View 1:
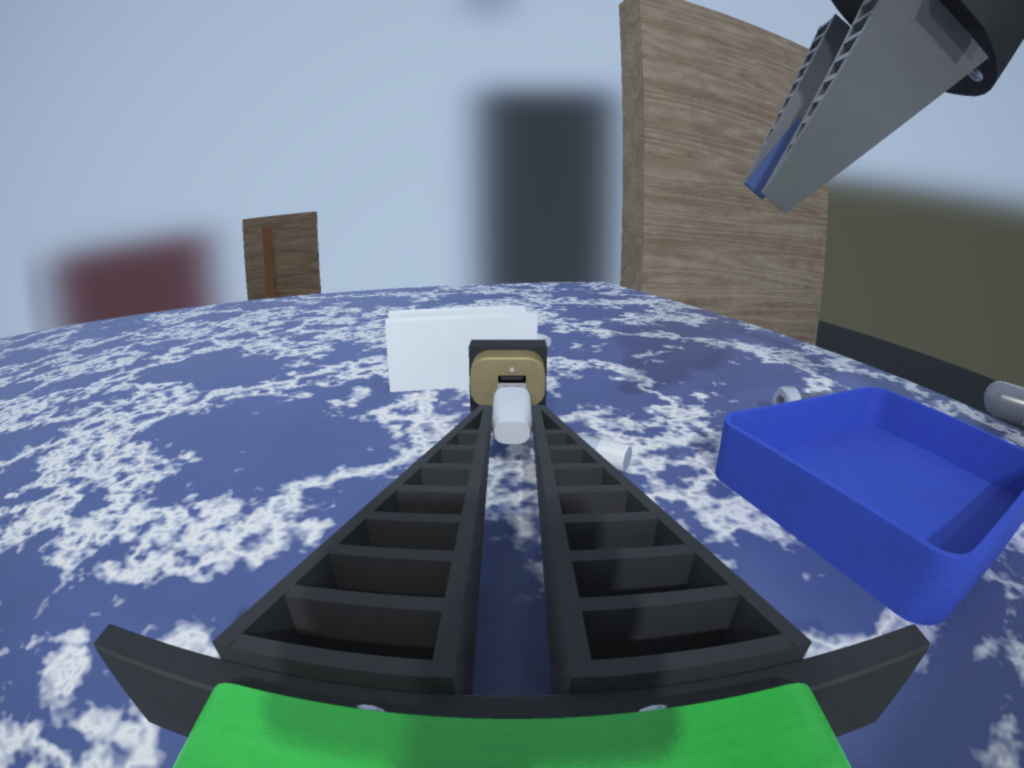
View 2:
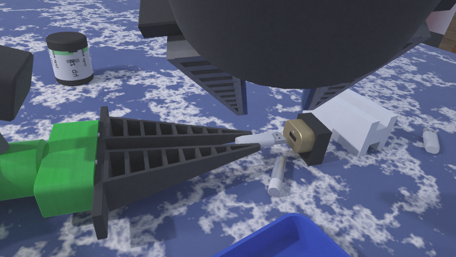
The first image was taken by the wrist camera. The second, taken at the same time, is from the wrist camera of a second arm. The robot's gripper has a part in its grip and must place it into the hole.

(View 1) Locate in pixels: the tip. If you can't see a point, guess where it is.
[511, 388]
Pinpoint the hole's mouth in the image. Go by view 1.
[511, 380]
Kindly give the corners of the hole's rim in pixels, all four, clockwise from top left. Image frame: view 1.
[498, 375], [525, 375], [525, 385], [498, 385]
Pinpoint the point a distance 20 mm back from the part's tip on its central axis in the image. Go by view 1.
[511, 405]
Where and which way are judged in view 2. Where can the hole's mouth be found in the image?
[292, 136]
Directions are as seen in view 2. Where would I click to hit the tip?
[283, 137]
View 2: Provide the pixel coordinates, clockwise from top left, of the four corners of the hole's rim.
[290, 130], [296, 138], [295, 142], [289, 135]
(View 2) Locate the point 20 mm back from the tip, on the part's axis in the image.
[263, 140]
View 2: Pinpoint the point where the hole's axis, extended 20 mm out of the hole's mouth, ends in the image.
[273, 138]
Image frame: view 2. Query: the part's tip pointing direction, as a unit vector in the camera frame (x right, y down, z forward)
[0.95, -0.10, 0.30]
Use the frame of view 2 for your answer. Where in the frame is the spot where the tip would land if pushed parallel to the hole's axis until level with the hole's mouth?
[292, 136]
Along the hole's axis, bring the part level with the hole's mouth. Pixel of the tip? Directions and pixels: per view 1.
[511, 380]
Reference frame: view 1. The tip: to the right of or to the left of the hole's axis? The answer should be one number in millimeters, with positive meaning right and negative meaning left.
0.0
